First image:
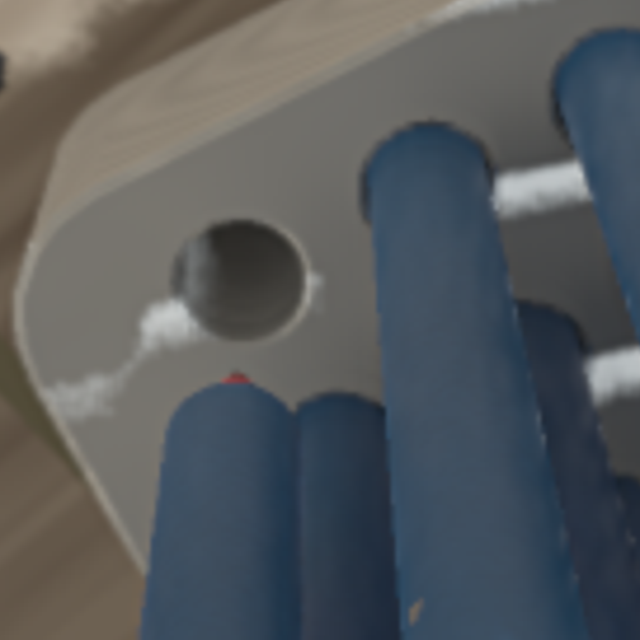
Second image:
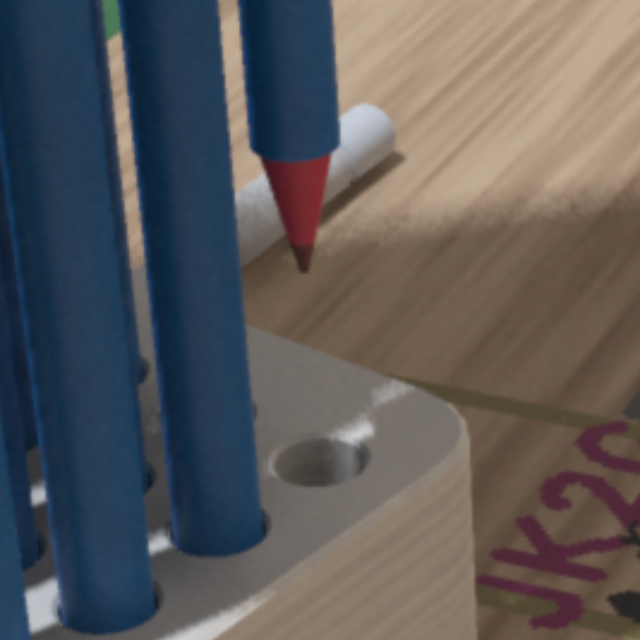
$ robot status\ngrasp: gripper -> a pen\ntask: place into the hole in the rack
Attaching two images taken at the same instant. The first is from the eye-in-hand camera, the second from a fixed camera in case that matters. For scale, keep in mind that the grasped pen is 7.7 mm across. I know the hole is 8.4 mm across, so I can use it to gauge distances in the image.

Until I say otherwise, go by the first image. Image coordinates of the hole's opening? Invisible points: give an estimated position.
(241, 282)

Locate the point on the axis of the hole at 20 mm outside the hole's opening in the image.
(234, 379)

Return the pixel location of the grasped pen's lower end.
(237, 377)

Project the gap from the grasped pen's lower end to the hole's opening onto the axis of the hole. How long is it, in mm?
19.3 mm

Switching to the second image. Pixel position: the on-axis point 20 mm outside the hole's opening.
(305, 264)

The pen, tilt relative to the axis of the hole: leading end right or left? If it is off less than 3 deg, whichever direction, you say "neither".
neither

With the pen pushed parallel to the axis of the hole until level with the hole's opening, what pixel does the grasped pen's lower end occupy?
(317, 458)

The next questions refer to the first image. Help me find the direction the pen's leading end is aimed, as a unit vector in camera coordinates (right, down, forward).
[0.04, -0.29, 0.96]

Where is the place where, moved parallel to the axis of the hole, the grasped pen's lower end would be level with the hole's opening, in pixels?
(243, 284)

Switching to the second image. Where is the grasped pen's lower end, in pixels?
(304, 271)

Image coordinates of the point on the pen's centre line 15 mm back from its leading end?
(293, 114)

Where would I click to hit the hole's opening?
(319, 459)
